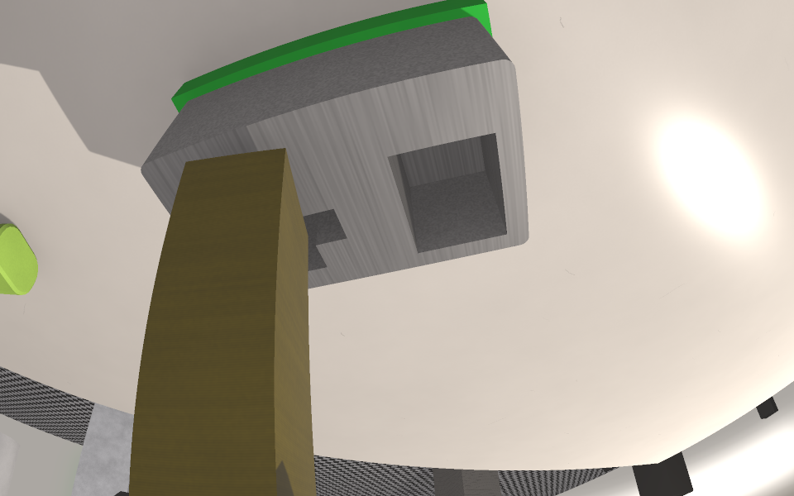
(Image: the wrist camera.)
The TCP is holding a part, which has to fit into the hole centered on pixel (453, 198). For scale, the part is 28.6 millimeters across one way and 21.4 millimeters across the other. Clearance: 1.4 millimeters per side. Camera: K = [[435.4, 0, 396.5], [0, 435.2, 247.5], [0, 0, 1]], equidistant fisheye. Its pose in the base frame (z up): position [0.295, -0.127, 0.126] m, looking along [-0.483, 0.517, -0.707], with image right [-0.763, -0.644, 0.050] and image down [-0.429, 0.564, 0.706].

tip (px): (251, 202)
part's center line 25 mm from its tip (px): (240, 300)
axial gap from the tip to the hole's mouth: 5.9 mm
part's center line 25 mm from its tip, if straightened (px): (226, 288)
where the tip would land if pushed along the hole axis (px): (256, 186)

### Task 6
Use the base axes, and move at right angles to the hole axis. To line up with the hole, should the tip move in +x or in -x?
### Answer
-x

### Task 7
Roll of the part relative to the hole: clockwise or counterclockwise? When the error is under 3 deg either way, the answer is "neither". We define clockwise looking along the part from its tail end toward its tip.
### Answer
clockwise

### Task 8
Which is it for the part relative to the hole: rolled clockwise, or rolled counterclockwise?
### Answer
clockwise

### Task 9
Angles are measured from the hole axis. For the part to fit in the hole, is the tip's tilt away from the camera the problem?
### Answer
No

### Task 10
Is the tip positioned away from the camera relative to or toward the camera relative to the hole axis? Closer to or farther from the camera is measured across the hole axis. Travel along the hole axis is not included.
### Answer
toward

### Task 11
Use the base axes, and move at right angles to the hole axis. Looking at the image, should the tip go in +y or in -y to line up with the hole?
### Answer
-y

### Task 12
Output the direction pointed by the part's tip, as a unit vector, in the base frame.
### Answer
[0.15, -0.08, -0.99]

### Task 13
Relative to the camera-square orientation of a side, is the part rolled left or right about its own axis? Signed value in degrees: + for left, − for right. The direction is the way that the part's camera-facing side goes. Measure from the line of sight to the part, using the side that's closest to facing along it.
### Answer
20

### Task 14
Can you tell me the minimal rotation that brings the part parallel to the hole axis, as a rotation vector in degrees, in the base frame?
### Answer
[4, 9, 0]
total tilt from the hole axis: 10 deg
